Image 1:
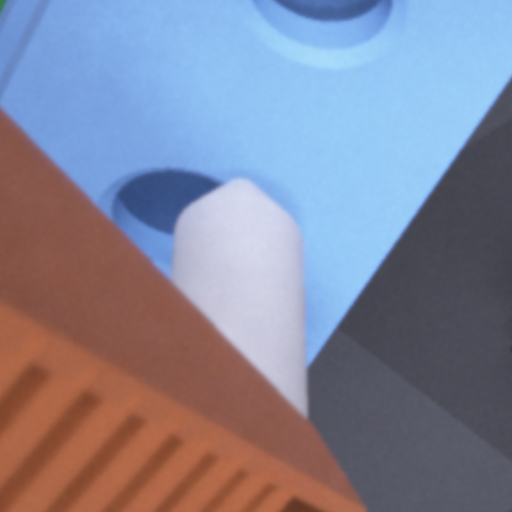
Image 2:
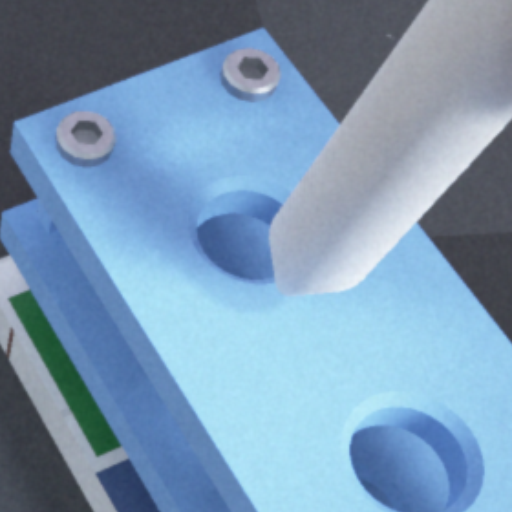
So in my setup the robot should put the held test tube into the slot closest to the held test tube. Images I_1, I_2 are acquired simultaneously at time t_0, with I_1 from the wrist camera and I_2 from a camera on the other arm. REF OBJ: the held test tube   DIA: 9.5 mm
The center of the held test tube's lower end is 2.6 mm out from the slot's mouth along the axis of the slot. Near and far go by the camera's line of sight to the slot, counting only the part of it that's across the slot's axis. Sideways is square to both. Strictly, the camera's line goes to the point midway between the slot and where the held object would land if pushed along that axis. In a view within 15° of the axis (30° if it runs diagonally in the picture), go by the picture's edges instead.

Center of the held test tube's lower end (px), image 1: x=242, y=190
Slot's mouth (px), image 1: x=181, y=227
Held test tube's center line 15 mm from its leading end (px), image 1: x=239, y=286
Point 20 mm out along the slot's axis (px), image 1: x=171, y=378
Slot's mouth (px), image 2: x=252, y=228
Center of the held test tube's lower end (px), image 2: x=287, y=285
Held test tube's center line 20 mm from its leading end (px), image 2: x=372, y=180
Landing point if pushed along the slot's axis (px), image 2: x=280, y=298
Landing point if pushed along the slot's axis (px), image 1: x=242, y=173
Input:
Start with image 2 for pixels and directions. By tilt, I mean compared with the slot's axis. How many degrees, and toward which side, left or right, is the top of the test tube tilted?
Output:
6 degrees, right
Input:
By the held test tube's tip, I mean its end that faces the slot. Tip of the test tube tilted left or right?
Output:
Left
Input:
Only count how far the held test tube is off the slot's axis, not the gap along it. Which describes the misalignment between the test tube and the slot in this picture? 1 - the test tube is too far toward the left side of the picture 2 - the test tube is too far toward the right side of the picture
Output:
2
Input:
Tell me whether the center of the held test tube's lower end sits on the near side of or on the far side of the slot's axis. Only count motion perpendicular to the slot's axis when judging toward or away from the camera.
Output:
Near side
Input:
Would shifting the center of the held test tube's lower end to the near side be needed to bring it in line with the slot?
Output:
No
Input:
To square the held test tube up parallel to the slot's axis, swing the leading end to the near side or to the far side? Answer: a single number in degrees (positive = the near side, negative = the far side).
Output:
1
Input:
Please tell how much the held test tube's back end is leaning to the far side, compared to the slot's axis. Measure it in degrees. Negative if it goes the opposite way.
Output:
-1
